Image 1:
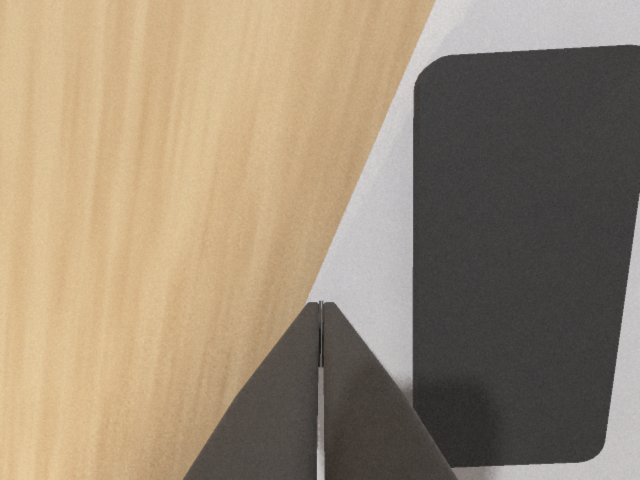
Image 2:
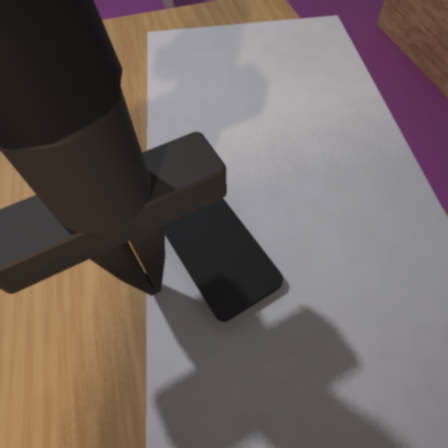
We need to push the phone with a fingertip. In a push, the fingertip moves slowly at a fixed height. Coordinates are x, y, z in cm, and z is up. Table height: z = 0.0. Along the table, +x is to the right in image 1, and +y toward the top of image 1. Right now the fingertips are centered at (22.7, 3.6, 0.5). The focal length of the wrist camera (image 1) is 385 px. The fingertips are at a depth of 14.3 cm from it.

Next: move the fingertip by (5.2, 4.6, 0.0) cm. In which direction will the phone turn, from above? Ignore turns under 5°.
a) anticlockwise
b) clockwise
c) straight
b

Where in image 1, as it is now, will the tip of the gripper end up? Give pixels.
(473, 196)

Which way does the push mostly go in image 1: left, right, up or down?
right

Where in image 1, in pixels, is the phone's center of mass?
(516, 280)

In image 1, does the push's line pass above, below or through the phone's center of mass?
Above it
